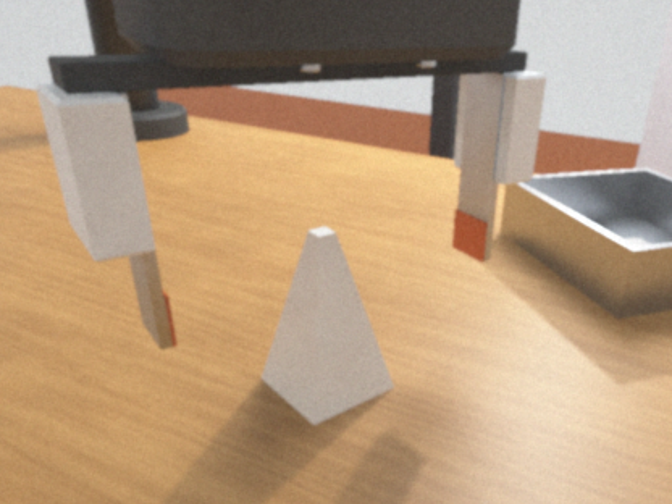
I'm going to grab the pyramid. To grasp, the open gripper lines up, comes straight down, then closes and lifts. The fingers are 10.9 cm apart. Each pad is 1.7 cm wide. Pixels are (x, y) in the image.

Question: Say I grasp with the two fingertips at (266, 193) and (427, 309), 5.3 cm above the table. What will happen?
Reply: It's held firmly, and lifts cleanly.
